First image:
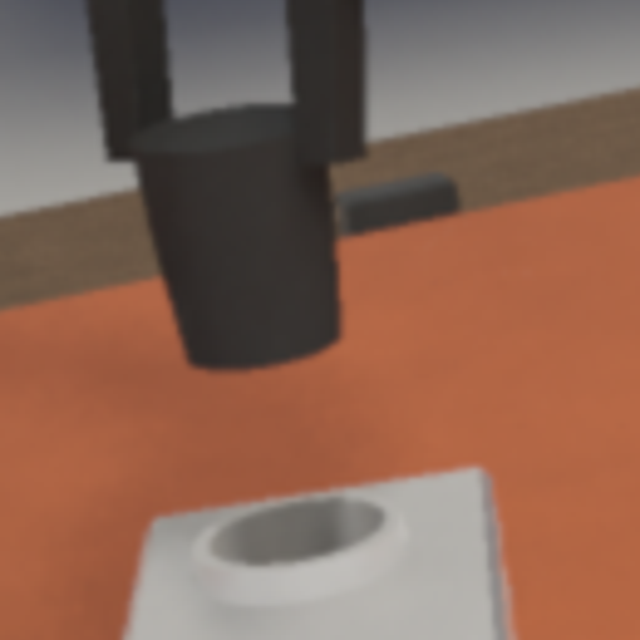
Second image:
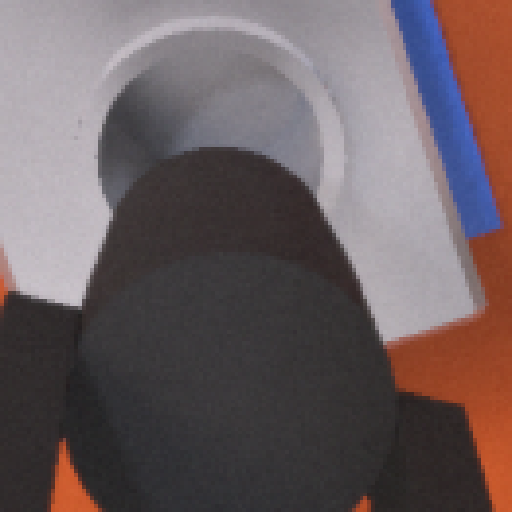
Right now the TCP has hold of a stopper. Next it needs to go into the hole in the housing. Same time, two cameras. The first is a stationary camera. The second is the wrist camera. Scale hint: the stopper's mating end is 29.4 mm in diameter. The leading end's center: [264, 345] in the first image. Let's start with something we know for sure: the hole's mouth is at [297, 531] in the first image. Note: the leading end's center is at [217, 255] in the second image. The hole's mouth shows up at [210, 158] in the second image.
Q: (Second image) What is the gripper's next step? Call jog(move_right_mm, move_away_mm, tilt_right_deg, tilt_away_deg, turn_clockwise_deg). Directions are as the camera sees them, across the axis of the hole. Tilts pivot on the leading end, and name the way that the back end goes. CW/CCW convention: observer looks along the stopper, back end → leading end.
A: jog(0.0, 0.0, 0, 0, 0)
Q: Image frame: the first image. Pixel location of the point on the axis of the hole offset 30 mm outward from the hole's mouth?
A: [267, 361]
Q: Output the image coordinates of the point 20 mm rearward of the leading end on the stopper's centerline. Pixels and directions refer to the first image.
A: [244, 229]
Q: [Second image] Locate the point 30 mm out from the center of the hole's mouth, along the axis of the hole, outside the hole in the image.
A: [217, 246]
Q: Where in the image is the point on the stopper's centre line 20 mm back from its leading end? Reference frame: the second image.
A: [223, 330]
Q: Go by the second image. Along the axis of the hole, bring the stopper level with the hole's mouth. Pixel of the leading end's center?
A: [210, 158]
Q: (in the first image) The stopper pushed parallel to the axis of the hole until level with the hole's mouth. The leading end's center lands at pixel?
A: [297, 531]
